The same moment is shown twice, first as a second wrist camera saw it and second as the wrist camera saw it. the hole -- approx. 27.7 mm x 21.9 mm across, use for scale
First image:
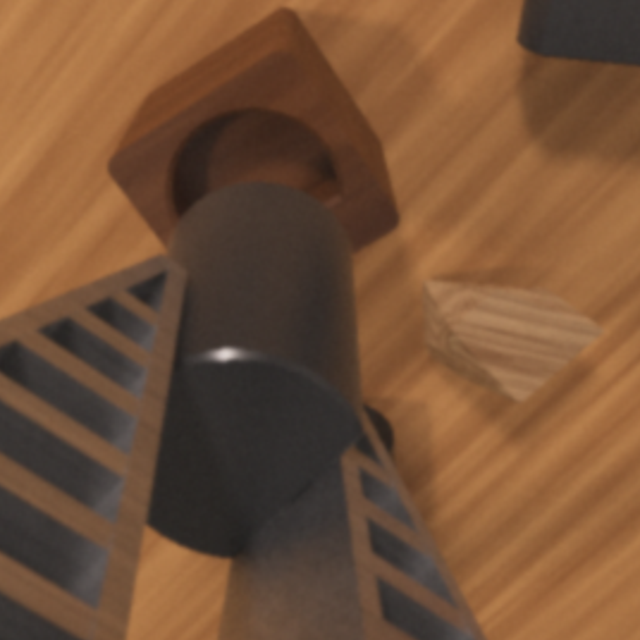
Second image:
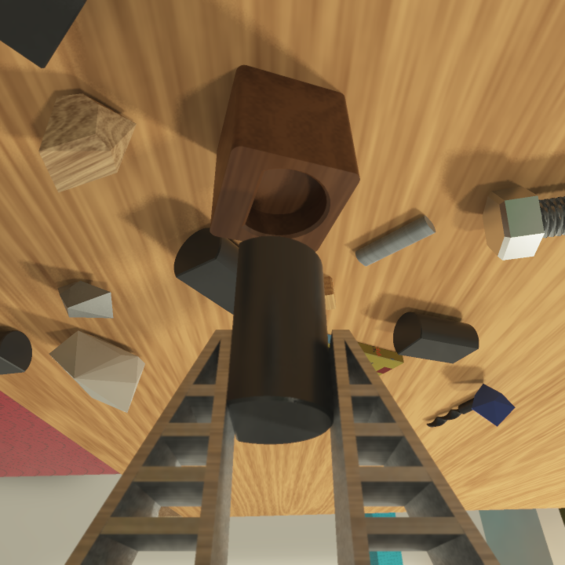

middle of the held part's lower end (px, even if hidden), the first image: (260, 266)
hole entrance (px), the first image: (254, 193)
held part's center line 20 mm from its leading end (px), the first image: (251, 345)
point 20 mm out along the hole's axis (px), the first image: (247, 243)
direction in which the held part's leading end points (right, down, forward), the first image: [0.04, -0.38, 0.92]
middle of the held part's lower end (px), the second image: (271, 269)
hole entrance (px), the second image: (280, 207)
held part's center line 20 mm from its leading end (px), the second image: (270, 334)
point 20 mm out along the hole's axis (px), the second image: (282, 261)
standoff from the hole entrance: 23 mm
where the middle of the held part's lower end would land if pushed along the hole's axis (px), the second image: (270, 206)
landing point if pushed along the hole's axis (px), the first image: (266, 205)

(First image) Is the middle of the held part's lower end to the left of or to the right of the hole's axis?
right

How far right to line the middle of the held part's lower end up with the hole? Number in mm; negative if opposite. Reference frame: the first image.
-2

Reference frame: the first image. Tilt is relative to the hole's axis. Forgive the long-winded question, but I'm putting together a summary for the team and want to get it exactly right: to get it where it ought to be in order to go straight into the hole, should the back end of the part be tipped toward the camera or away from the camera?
Toward

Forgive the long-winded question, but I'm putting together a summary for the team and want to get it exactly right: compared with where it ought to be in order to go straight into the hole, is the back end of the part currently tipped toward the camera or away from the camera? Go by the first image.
Away

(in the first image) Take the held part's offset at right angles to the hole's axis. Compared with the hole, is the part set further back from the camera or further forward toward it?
Further back

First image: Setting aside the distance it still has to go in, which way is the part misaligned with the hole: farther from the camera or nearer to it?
Farther

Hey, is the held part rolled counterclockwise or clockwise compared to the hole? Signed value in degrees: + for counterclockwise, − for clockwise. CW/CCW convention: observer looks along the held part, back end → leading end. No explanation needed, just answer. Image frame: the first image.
18

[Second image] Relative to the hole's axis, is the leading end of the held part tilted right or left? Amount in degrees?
1° right

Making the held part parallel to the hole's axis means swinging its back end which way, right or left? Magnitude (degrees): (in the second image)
1° right
